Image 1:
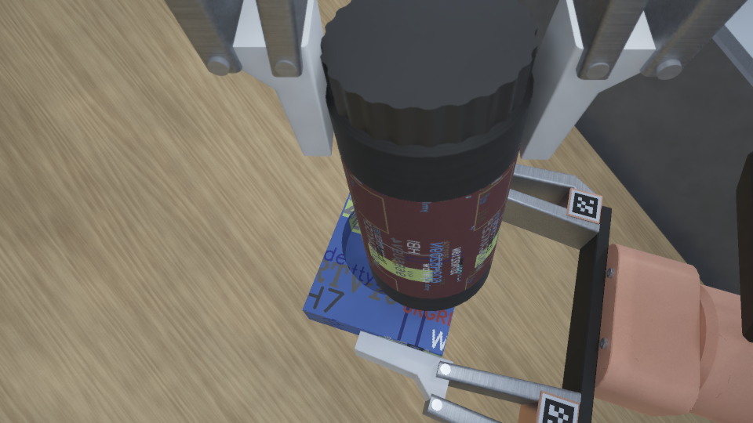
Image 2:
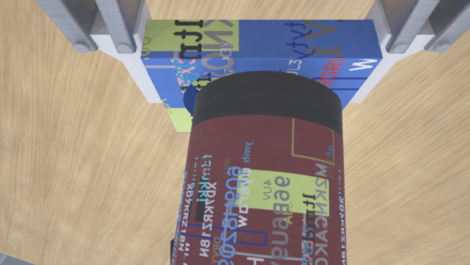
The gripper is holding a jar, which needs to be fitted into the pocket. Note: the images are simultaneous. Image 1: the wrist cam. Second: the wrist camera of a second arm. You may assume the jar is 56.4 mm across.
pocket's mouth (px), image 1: (400, 239)
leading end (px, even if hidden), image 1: (429, 254)
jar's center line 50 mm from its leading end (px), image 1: (428, 191)
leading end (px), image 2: (266, 104)
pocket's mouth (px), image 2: (246, 104)
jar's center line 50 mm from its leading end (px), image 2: (258, 238)
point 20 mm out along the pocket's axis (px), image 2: (247, 144)
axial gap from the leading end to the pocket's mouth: 9 mm
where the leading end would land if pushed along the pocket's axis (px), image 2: (265, 85)
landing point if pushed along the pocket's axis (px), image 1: (427, 261)
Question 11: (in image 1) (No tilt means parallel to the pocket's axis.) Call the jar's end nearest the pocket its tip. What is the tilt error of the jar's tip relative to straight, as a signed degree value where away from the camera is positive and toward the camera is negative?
-6°
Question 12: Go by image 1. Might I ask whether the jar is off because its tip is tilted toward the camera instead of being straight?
Yes
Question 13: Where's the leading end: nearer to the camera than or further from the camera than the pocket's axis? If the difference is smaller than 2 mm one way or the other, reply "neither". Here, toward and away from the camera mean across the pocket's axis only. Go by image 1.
nearer
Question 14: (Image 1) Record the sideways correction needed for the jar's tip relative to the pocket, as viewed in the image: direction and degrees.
Left, 4°
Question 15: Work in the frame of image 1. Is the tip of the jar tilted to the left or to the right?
The tip is tilted to the right.
